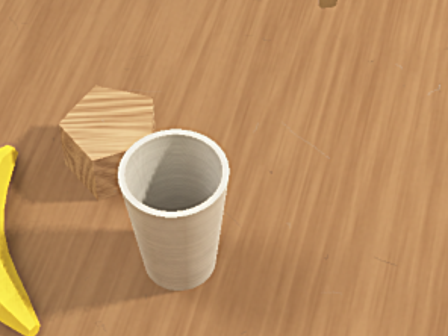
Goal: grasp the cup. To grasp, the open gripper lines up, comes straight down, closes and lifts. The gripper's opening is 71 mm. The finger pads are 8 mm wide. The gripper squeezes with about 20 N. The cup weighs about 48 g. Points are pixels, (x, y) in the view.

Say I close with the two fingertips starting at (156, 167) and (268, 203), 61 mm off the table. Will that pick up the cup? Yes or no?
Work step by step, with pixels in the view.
Way in: a finger hits the cup at (151, 140).
Answer: No
